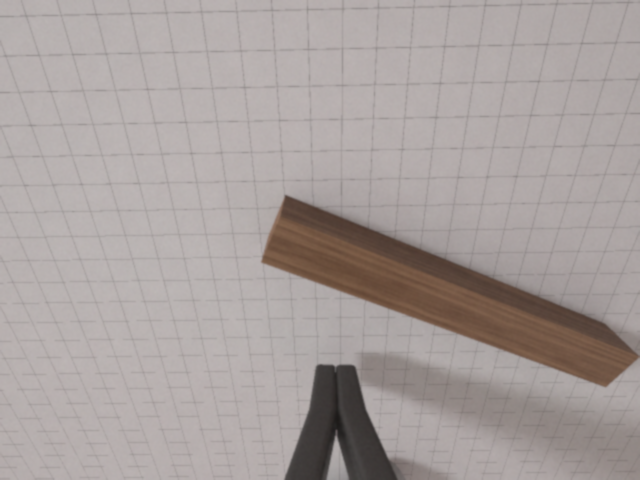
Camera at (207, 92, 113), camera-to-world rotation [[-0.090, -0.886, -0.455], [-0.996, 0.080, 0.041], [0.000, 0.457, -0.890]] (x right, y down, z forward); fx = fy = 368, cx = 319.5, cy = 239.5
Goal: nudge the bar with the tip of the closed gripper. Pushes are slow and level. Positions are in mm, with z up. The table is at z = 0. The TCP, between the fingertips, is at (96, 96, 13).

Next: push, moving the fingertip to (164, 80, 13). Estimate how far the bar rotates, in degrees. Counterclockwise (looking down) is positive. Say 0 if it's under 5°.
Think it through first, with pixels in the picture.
The push goes from (335, 380) to (373, 211).
In the picture, it goes mostly up.
The center of mass is at (455, 296). Projected to the push's height, it's at (459, 305).
The push's line passes left of the center of mass.
Pushing up, left of the center of mass, turns it clockwise.
Answer: -28
